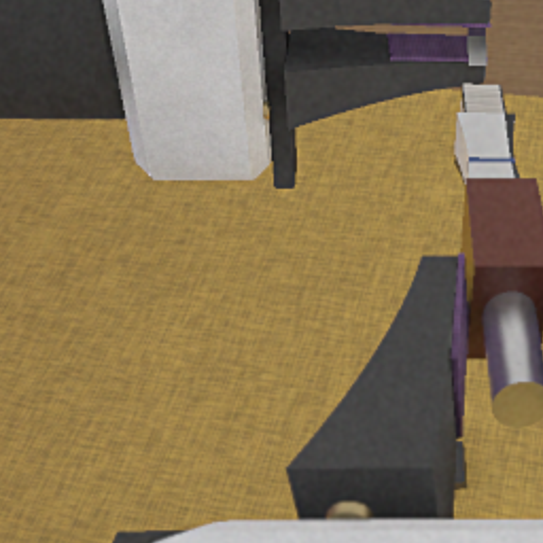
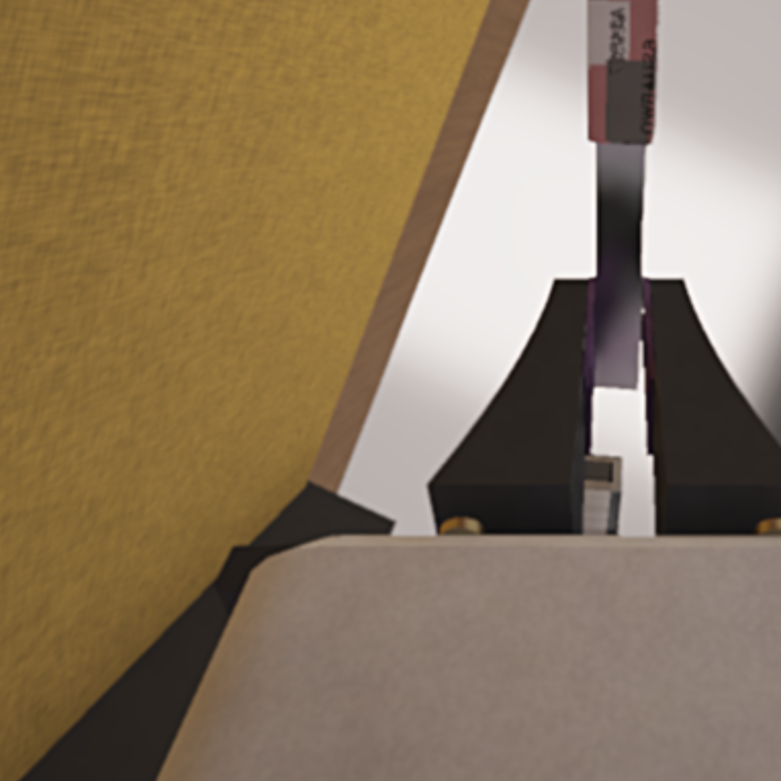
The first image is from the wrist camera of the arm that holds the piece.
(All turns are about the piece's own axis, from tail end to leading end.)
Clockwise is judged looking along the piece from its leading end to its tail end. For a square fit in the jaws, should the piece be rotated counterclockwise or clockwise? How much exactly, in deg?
clockwise, 6°

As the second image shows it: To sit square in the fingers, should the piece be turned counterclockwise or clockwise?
clockwise

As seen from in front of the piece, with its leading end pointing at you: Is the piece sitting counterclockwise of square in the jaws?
yes

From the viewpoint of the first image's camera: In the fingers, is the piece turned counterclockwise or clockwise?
clockwise
